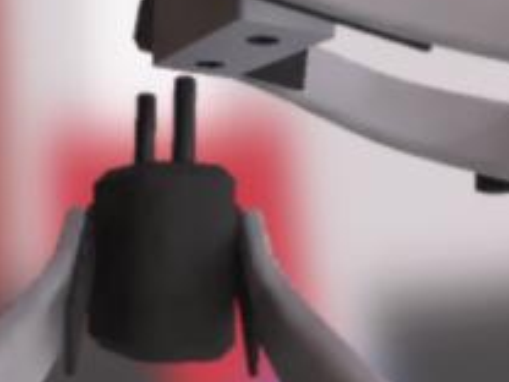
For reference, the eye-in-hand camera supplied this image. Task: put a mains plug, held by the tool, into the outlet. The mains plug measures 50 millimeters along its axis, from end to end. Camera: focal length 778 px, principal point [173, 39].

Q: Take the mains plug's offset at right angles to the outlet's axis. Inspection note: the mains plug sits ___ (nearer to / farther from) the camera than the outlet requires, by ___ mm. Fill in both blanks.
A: Farther from, 27 mm
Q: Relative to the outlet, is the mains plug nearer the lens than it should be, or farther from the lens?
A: Farther
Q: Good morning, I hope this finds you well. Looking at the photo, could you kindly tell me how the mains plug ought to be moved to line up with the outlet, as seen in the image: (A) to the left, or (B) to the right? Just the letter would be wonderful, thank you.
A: B
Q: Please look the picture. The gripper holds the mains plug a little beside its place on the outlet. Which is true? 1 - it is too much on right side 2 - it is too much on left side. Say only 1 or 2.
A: 2
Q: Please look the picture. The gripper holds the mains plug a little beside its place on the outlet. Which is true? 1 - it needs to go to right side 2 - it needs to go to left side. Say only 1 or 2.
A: 1
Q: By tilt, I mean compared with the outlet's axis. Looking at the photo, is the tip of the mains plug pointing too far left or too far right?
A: It's pointing too far left.
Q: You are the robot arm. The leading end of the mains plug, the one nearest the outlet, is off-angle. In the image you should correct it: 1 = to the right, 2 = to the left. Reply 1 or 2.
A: 1
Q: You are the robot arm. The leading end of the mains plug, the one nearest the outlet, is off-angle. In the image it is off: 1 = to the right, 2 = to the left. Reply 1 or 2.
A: 2
